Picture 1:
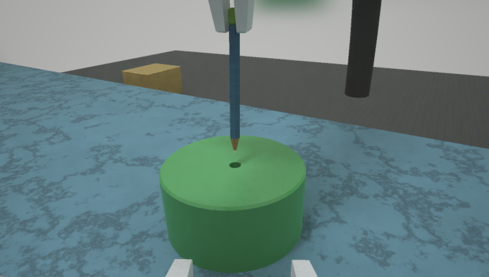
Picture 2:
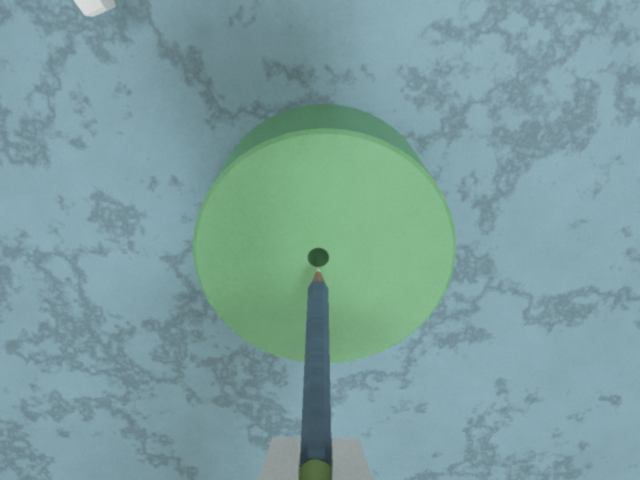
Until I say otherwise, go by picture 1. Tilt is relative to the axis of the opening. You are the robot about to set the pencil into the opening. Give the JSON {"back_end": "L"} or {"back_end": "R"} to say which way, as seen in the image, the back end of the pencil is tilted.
{"back_end": "R"}
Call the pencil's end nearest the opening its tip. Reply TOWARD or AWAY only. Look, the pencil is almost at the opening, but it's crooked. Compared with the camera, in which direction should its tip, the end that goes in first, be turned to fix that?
AWAY
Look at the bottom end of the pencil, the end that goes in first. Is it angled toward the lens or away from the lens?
toward
